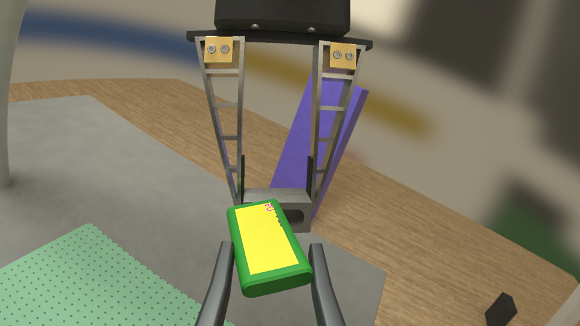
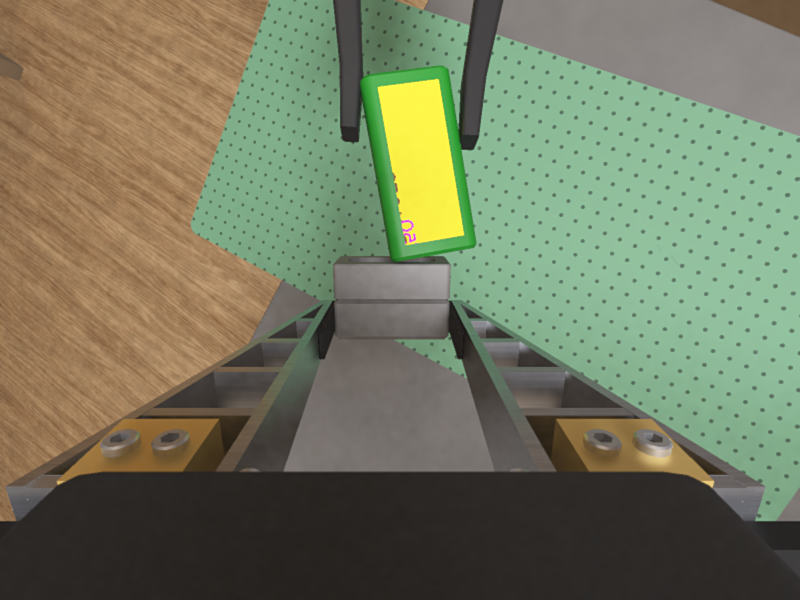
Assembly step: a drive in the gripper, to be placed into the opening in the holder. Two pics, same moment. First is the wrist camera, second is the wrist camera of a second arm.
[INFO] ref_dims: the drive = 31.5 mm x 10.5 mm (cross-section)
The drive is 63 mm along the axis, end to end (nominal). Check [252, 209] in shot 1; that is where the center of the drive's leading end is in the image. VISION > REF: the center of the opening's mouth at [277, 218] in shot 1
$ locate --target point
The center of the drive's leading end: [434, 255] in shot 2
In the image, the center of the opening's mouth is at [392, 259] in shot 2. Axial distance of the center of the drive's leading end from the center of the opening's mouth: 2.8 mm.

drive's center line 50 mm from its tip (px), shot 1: [271, 265]
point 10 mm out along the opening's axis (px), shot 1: [278, 225]
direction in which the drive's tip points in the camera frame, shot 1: [-0.28, -0.38, 0.88]
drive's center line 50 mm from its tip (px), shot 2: [410, 113]
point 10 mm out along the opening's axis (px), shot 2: [391, 233]
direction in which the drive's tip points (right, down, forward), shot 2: [0.18, 0.98, 0.08]
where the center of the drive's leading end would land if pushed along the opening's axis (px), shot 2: [433, 262]
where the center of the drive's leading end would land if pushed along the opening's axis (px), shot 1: [252, 207]
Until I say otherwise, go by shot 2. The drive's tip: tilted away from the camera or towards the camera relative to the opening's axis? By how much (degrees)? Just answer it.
towards, 9°
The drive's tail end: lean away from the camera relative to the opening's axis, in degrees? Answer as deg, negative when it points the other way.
9
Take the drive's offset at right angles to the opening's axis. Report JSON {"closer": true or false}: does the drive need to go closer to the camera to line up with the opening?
{"closer": false}
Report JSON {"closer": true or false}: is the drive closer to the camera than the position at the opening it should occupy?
{"closer": true}
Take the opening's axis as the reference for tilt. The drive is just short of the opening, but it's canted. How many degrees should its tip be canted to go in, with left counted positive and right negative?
+10°
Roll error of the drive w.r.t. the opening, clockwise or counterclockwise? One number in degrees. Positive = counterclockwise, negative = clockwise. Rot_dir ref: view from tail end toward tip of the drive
8
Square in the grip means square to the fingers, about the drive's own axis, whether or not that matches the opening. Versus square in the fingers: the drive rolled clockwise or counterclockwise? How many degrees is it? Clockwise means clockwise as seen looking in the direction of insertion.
counterclockwise, 7°
